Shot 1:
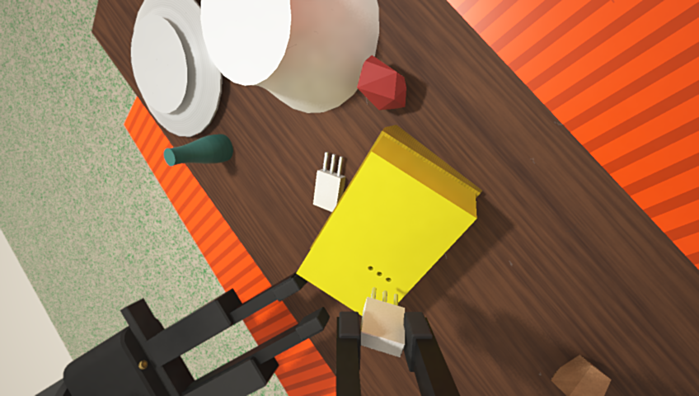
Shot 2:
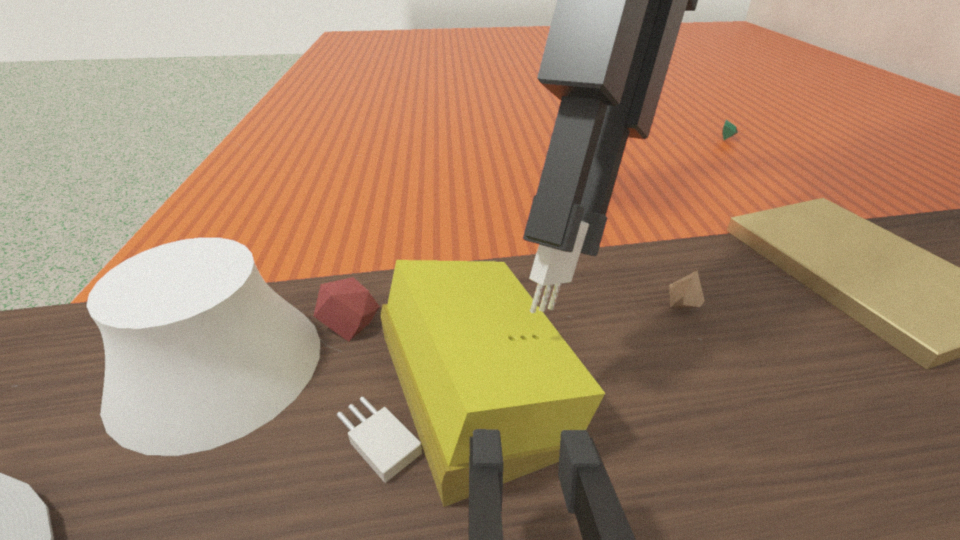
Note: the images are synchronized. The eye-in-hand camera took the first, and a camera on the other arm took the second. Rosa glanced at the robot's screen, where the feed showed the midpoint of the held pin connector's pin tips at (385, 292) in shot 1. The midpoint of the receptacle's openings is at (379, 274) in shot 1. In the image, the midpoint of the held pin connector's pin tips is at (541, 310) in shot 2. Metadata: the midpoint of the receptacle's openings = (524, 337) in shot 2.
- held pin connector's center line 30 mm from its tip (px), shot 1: (381, 337)
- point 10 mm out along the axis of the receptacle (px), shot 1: (375, 287)
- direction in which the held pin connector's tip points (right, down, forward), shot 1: [0.16, -0.31, 0.94]
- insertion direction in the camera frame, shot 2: [-0.25, 0.84, 0.49]
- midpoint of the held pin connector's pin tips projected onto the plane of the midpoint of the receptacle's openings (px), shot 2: (532, 333)
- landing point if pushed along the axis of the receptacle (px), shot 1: (389, 277)
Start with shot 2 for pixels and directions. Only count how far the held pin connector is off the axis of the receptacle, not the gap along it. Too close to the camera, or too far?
Too far.
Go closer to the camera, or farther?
Closer.
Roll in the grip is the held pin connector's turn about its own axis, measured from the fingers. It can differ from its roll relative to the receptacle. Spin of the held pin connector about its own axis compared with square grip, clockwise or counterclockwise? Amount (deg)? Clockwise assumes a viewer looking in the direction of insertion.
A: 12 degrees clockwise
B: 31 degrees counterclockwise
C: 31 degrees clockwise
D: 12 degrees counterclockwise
A
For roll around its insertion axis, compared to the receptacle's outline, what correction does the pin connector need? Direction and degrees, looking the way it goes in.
Clockwise 17°
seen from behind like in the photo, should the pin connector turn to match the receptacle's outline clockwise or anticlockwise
clockwise
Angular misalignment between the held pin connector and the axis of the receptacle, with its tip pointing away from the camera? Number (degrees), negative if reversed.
-11
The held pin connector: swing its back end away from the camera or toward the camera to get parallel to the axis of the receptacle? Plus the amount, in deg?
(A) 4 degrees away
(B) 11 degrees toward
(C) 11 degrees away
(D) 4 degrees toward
B
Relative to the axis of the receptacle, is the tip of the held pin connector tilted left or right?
right
